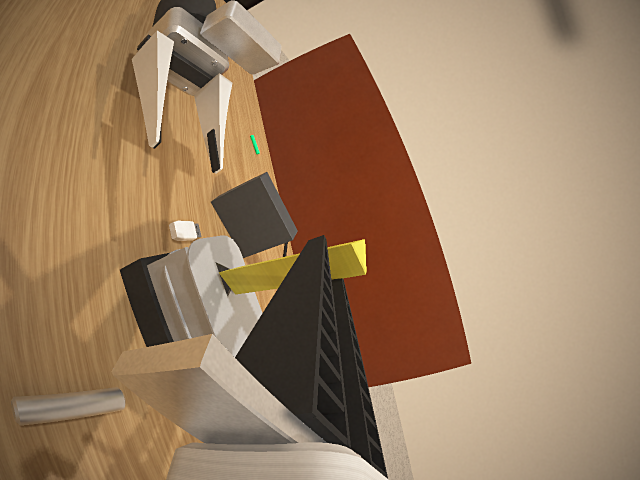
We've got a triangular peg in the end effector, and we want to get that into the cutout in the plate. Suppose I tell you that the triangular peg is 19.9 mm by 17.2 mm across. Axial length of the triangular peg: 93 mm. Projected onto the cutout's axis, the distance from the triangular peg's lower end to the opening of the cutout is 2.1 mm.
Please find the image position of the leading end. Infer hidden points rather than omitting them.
(230, 278)
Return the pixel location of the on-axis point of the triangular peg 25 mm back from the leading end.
(258, 272)
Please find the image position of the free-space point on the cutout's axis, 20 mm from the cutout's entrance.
(250, 269)
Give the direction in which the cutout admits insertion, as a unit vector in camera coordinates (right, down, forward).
[-0.89, 0.30, 0.33]
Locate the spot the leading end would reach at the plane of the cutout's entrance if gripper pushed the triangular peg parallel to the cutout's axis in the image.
(228, 278)
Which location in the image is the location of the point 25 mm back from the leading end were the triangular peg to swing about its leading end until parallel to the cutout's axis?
(260, 268)
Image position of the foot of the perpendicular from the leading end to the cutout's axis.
(229, 276)
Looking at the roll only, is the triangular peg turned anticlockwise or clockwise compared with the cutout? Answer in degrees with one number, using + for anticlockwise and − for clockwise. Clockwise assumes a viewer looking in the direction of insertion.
29
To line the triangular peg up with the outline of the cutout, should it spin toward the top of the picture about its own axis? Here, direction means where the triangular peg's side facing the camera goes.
yes
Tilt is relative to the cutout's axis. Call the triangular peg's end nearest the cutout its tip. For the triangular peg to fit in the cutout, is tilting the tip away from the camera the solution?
No
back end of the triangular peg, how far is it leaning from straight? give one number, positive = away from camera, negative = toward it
-9°
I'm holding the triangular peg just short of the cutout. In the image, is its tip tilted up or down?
Up
